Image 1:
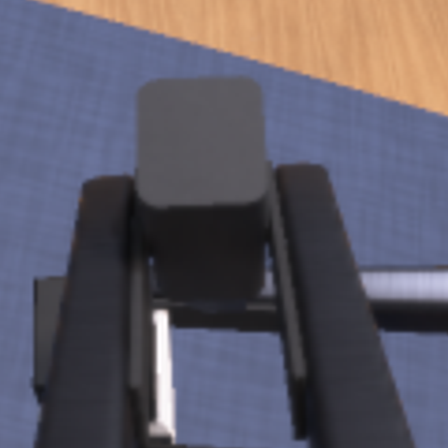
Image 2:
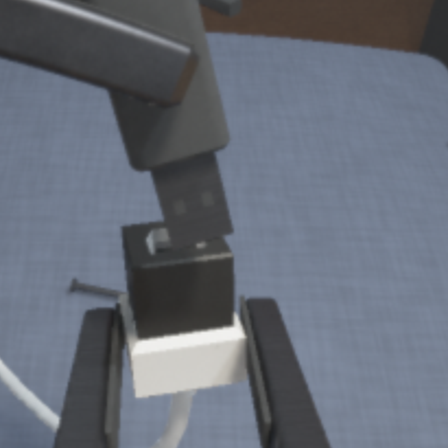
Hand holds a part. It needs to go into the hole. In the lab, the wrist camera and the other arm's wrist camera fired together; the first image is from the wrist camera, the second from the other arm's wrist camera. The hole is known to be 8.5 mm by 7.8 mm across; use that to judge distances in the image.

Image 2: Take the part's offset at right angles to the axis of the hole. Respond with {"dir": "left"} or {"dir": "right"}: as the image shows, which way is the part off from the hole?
{"dir": "right"}
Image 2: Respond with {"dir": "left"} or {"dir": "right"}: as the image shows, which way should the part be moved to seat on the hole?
{"dir": "left"}
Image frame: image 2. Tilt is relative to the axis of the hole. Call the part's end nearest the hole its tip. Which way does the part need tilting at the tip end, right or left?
Left
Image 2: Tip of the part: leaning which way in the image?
Right
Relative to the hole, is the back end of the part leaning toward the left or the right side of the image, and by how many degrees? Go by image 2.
Toward the left side, 11 degrees
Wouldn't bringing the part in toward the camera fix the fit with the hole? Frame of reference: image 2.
No
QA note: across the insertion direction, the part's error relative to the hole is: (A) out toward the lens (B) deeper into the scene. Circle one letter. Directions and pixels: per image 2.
A
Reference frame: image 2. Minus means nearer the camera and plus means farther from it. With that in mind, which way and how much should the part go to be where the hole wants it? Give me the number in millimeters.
+14.8 mm
